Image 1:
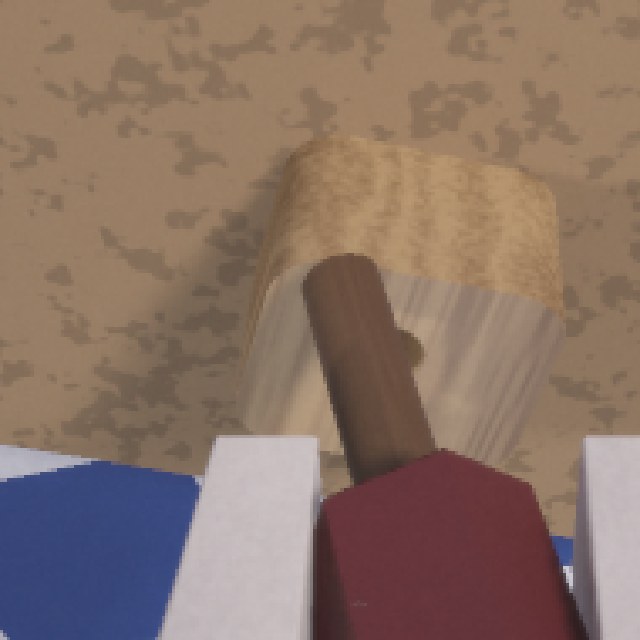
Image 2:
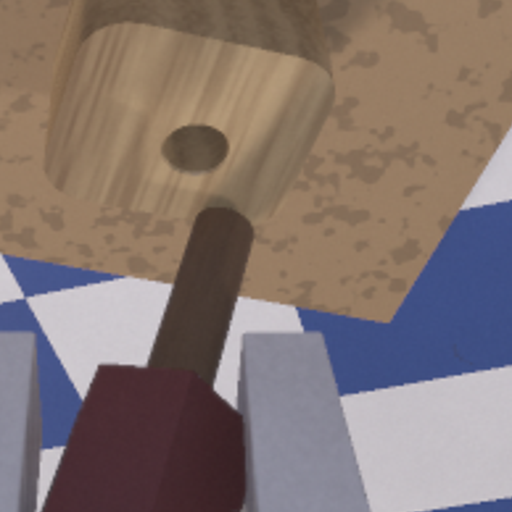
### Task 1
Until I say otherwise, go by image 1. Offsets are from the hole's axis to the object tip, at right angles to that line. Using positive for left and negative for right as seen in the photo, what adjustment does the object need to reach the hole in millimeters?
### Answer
-4 mm

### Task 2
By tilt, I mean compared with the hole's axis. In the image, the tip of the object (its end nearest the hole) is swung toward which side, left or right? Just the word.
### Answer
left

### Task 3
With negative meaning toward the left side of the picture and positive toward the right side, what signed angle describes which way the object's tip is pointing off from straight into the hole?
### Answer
-16°

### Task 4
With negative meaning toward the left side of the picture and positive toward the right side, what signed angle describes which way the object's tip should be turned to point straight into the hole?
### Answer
+16°

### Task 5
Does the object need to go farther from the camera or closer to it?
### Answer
Farther from the camera, by 10 mm.

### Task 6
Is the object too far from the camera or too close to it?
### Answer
Too close to the camera, by 10 mm.

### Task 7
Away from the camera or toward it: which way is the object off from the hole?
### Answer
toward
